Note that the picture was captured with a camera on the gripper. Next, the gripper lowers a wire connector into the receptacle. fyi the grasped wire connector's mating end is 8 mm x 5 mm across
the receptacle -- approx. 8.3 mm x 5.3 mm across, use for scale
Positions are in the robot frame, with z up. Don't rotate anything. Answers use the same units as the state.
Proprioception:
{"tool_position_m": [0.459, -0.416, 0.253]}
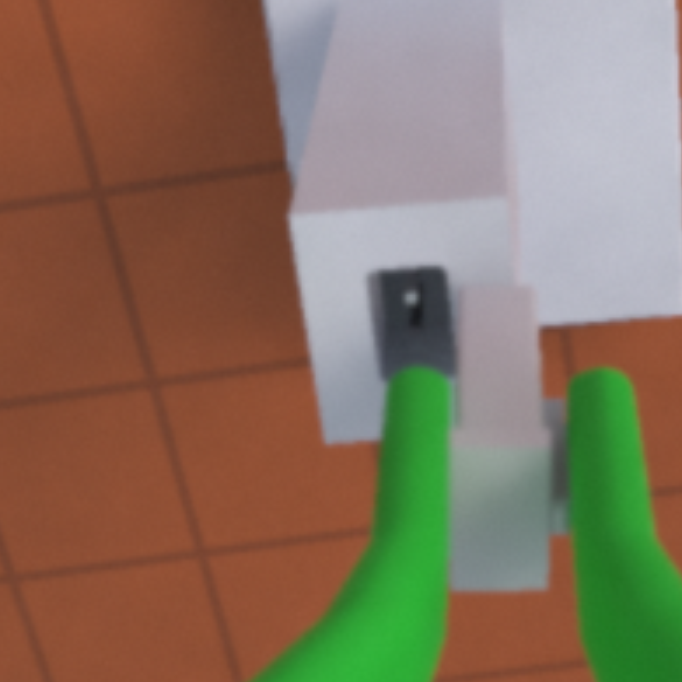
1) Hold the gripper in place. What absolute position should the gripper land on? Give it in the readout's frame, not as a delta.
[0.459, -0.416, 0.253]
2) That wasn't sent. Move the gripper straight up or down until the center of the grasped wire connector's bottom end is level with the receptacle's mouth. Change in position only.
[0.000, 0.000, -0.001]
